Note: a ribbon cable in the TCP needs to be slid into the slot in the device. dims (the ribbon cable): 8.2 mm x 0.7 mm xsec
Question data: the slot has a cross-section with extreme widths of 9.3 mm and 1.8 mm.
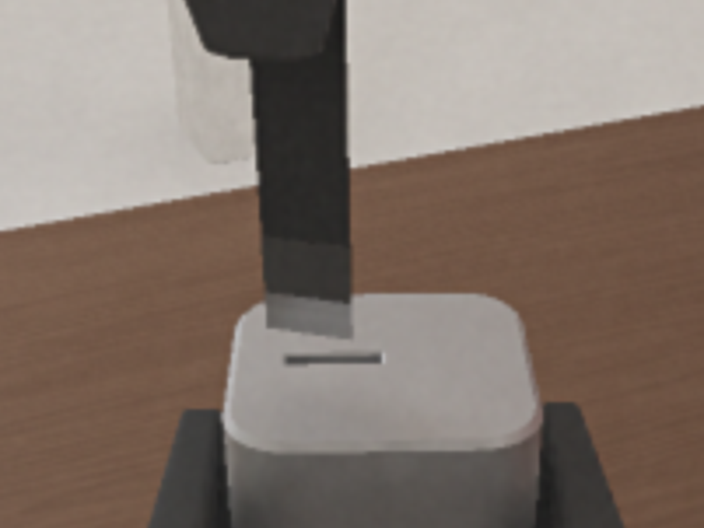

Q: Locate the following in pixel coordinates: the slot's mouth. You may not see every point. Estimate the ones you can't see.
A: (333, 358)
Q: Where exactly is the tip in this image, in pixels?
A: (309, 332)
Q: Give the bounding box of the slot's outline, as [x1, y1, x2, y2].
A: [285, 352, 381, 363]
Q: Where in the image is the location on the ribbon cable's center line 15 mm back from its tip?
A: (303, 189)
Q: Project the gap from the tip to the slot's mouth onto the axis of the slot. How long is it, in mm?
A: 4.5 mm
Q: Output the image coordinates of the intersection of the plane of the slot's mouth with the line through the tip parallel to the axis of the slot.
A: (311, 373)
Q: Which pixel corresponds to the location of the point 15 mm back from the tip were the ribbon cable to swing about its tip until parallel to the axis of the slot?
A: (303, 180)
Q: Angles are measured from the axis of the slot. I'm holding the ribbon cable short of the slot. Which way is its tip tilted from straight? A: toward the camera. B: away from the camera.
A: B
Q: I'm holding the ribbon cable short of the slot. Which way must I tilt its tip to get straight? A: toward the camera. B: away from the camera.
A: A
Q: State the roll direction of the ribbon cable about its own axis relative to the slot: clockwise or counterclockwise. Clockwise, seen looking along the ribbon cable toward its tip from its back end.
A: clockwise
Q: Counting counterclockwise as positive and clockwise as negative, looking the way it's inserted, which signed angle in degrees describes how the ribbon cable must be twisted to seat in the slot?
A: 16°
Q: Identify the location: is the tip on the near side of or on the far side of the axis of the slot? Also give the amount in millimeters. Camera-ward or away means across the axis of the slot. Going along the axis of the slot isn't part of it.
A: 2.9 mm to the near side
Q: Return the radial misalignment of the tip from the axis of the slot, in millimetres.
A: 3.6
